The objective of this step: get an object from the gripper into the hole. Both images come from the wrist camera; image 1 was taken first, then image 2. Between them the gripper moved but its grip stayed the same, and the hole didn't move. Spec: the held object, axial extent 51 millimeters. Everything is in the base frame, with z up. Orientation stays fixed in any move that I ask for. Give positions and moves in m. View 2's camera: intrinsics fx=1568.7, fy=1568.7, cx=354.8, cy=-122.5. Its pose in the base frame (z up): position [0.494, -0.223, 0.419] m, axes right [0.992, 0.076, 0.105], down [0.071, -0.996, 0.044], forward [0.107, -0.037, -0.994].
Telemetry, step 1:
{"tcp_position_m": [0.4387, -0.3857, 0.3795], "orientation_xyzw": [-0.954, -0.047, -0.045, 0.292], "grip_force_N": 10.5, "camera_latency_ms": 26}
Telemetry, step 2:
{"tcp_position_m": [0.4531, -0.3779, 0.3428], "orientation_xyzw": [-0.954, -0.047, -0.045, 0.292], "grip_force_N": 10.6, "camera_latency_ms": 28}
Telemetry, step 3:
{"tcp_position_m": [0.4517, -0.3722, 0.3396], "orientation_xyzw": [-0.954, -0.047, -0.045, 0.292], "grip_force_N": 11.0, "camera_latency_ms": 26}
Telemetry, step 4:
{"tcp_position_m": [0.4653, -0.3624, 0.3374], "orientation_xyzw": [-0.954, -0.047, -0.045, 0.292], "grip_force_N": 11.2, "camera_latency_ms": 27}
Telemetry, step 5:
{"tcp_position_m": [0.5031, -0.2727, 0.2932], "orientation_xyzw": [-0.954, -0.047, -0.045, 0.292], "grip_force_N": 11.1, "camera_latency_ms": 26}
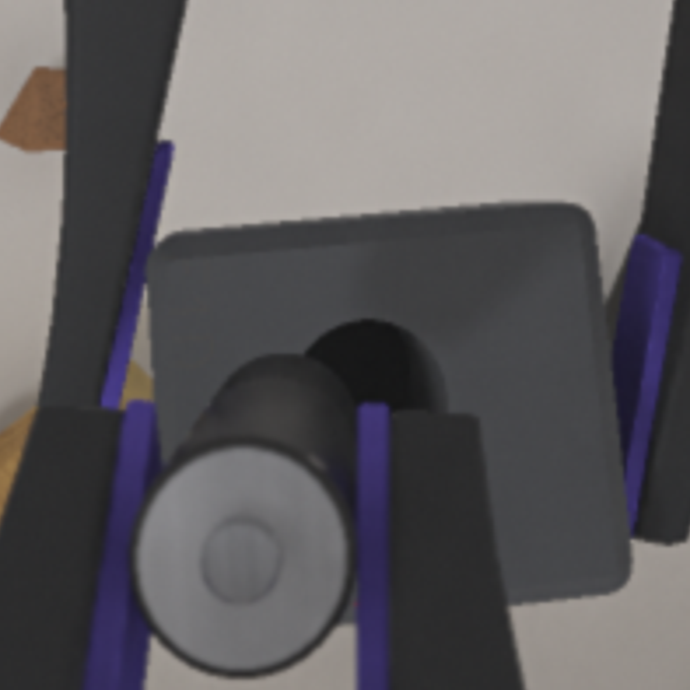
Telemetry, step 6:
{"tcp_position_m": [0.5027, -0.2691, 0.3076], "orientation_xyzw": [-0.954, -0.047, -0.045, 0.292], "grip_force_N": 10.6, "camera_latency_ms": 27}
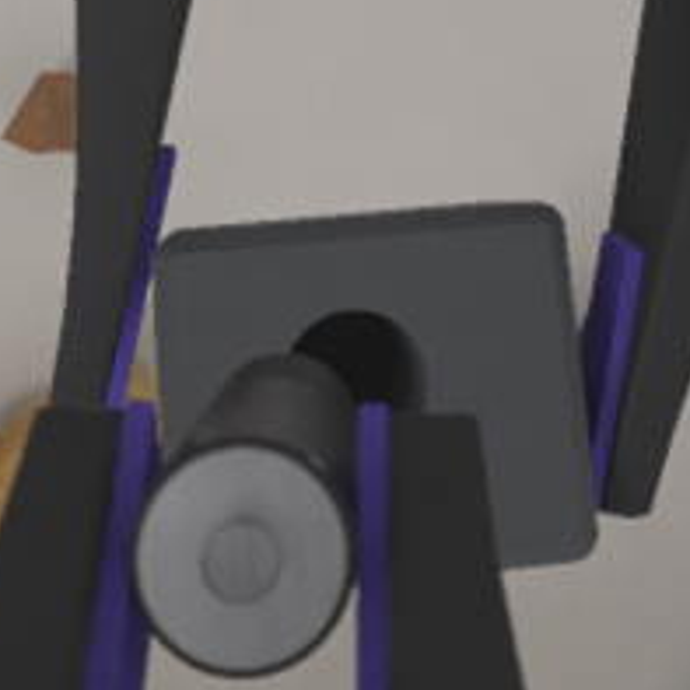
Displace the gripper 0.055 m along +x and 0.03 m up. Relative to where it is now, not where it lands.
[0.0550, 0.0000, 0.0300]
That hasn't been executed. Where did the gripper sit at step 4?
[0.4653, -0.3624, 0.3374]
